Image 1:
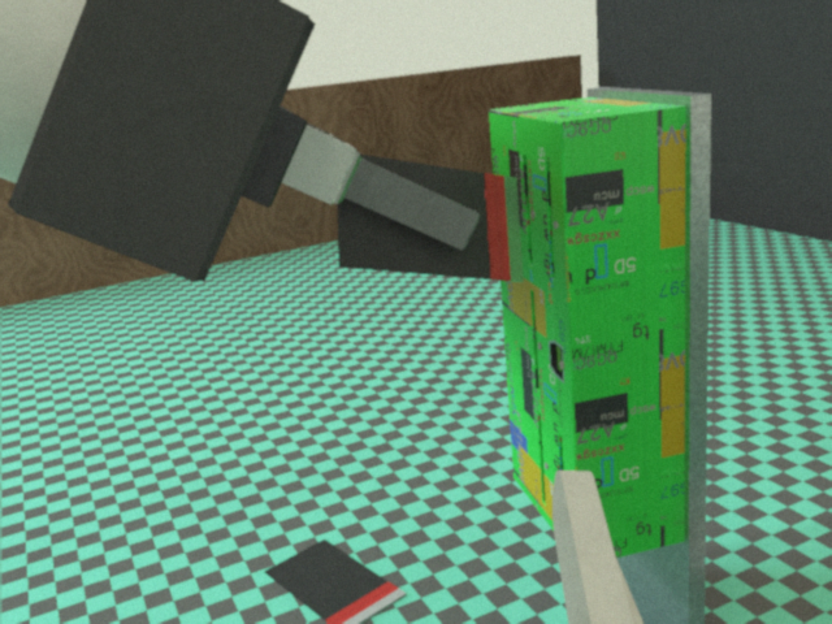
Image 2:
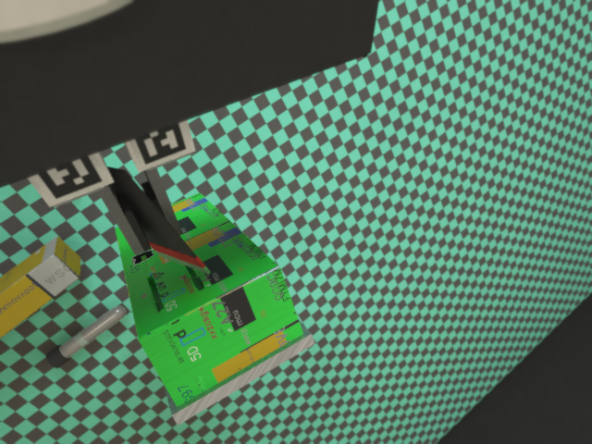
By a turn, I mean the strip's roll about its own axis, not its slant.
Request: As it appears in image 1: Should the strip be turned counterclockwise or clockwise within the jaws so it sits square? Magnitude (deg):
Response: Clockwise, 28°
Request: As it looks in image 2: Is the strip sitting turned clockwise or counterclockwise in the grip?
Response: Counterclockwise
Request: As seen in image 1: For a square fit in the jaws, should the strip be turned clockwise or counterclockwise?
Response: Clockwise
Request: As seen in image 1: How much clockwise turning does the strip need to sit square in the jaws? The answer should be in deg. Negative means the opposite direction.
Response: 28
